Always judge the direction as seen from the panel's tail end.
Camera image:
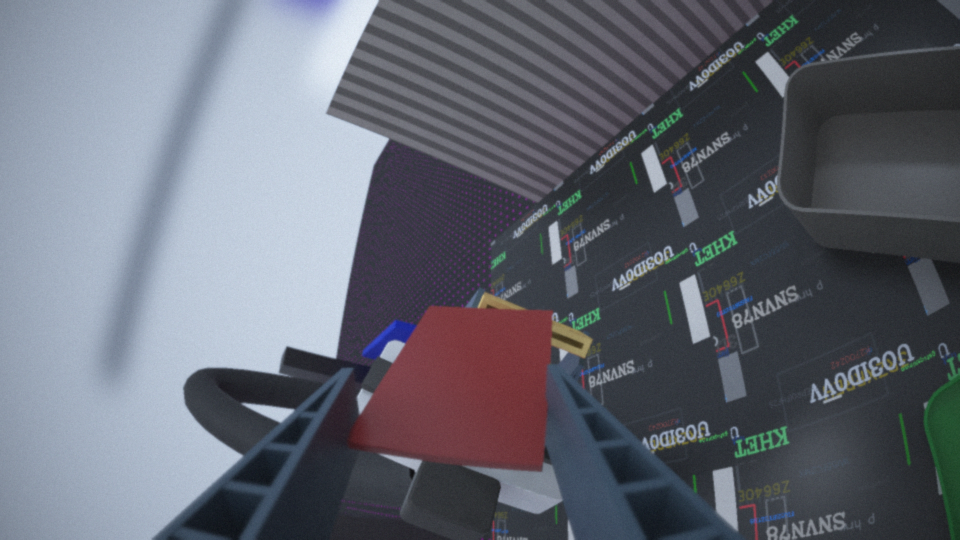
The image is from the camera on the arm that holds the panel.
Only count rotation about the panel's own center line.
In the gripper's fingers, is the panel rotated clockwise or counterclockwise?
Counterclockwise
